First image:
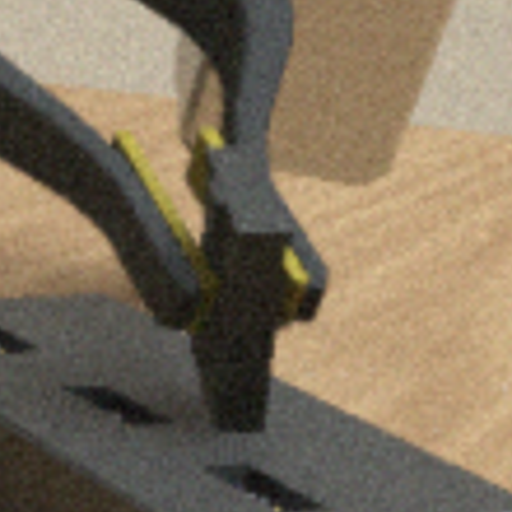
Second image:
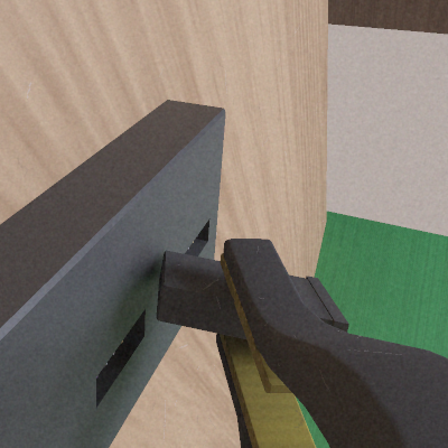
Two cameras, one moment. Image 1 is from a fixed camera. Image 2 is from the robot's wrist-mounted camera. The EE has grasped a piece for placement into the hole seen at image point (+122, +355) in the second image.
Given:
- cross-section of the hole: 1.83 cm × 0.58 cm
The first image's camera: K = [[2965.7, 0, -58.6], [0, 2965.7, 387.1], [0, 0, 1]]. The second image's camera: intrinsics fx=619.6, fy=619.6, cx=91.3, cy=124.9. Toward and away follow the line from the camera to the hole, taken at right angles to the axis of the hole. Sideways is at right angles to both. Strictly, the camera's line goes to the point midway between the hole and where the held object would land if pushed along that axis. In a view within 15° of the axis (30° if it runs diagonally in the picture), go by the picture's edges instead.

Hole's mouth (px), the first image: (116, 405)
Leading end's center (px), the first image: (226, 390)
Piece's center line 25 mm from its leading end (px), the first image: (247, 201)
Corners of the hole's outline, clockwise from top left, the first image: (61, 387), (105, 384), (174, 423), (128, 426)
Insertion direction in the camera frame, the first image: [-0.04, 0.97, 0.24]
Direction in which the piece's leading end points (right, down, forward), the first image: [-0.04, 0.84, 0.55]
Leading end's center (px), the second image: (160, 282)
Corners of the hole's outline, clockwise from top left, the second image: (145, 308), (144, 336), (96, 408), (96, 377)
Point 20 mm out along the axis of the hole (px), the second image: (246, 399)
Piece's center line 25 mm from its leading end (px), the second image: (316, 314)
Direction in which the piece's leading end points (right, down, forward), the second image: [-0.98, -0.18, 0.12]
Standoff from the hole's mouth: 3 mm
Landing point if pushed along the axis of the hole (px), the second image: (143, 277)
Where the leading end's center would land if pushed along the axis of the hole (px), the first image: (224, 415)

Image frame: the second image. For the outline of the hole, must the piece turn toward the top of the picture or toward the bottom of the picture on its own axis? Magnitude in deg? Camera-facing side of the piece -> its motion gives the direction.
Down, 16°

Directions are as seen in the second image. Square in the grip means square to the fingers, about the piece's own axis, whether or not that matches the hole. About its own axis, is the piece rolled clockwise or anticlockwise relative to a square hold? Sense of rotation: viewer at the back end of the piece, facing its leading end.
Clockwise

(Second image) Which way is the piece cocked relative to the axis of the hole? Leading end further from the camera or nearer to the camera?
Nearer

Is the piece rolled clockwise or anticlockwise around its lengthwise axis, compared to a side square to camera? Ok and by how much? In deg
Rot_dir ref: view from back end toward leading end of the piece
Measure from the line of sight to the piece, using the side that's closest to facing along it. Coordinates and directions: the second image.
Anticlockwise, 19°

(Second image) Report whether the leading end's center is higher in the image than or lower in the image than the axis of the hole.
Higher

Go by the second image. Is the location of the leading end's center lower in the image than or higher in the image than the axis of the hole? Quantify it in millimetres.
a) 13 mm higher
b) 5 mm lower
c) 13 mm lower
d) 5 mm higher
a

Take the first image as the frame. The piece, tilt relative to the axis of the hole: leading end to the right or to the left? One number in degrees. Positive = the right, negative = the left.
-2

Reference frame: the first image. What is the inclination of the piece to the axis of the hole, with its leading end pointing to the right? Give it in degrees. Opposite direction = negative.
-2
